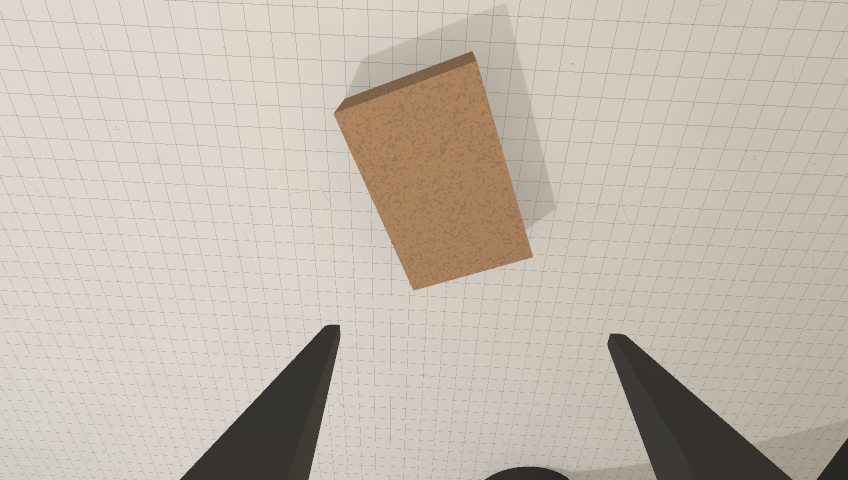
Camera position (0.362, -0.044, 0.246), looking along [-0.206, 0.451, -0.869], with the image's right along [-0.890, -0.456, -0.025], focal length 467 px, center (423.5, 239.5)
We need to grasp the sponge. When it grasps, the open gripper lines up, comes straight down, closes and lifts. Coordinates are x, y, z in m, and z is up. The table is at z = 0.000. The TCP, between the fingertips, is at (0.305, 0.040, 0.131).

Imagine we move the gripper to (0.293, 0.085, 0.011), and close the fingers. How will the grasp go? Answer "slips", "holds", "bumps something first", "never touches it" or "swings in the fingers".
slips
